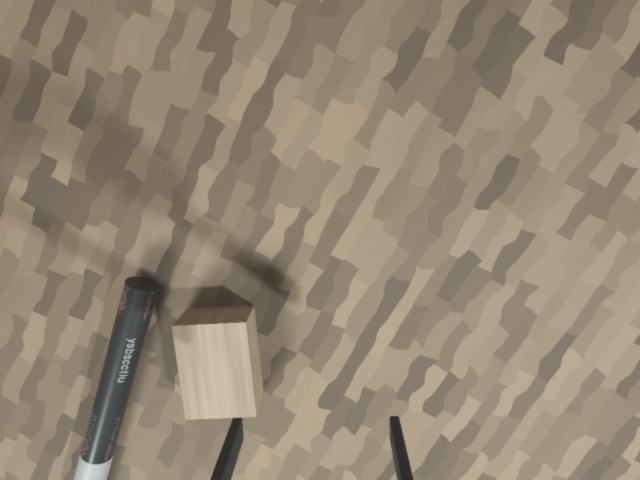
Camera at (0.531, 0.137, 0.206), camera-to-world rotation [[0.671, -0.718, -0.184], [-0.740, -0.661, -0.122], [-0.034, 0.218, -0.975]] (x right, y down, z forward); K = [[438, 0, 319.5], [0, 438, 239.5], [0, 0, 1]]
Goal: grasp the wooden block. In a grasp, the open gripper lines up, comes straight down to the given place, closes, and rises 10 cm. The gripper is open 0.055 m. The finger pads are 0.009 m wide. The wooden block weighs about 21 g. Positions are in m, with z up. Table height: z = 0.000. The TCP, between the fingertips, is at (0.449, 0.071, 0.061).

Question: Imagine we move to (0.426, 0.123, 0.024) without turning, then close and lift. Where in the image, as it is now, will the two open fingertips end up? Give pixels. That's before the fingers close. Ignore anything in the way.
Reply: (143, 337) and (262, 336)

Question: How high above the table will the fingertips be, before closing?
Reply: 0.024 m

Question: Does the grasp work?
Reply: No.

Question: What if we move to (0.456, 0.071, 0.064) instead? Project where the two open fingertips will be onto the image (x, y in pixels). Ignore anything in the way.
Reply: (254, 420) and (404, 419)

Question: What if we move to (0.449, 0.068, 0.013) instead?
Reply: (268, 368) and (382, 367)

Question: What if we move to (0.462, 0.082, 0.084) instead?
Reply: (230, 428) and (403, 426)

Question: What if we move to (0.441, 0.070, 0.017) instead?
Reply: (252, 381) and (367, 380)
